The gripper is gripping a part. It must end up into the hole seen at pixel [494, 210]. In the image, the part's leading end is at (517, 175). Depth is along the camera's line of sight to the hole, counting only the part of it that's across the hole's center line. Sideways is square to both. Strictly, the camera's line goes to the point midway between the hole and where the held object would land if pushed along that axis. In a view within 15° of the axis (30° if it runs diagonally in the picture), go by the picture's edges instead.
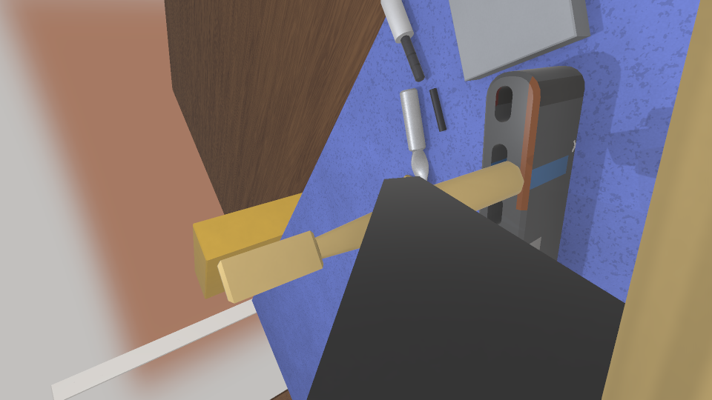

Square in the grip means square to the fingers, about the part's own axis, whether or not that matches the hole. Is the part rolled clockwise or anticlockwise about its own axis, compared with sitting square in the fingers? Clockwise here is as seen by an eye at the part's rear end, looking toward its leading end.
Anticlockwise
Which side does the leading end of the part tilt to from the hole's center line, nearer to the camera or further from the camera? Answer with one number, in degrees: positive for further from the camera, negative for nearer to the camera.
-4
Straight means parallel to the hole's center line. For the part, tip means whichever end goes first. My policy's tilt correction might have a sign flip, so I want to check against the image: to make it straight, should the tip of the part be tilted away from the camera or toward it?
The tip should be tilted away from the camera.
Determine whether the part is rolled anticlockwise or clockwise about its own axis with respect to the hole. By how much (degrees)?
28° anticlockwise
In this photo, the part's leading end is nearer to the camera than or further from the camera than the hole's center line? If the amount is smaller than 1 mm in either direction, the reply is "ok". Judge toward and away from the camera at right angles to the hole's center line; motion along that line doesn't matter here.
Nearer
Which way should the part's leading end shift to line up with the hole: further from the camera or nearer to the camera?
Further
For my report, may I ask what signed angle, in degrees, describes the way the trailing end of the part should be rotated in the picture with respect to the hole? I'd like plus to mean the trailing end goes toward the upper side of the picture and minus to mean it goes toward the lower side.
-2°
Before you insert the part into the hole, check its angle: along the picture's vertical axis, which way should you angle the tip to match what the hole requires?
Up
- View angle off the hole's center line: 38°
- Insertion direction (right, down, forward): [0.81, -0.26, 0.53]
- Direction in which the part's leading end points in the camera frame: [0.85, -0.26, 0.46]
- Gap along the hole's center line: 8.1 mm
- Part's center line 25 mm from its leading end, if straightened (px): (479, 191)
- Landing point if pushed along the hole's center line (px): (528, 171)
